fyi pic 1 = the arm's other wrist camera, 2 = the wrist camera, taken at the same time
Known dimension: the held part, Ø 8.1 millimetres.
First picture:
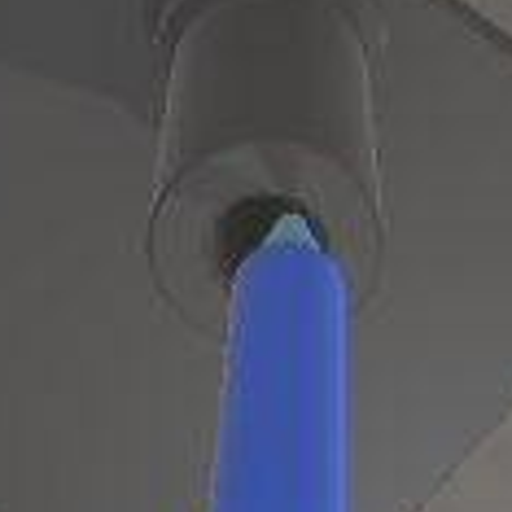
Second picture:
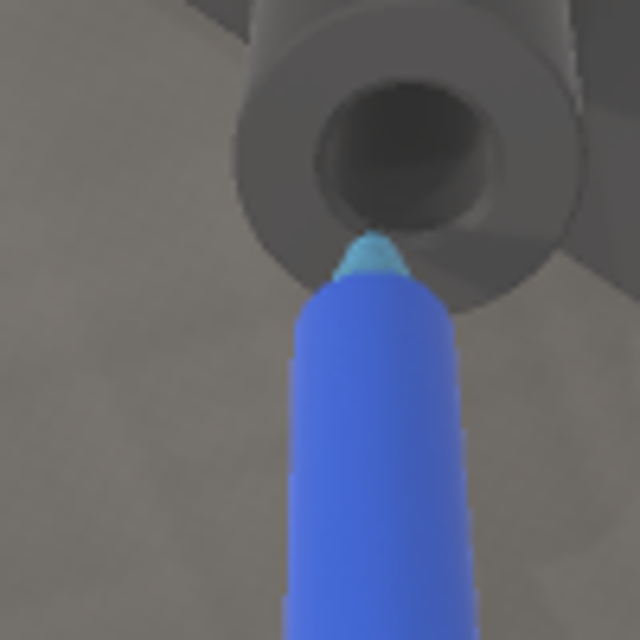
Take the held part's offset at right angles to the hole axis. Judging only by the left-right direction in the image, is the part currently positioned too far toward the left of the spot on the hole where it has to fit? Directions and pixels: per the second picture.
Yes
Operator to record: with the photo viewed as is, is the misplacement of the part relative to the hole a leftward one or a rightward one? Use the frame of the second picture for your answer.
Leftward
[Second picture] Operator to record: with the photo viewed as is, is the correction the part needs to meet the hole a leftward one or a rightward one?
Rightward
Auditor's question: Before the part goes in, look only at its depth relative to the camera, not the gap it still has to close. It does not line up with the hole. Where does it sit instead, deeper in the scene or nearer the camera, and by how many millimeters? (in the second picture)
Deeper in the scene, 3.6 mm
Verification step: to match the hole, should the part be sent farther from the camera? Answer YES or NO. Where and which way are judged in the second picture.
NO
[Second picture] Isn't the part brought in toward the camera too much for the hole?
No
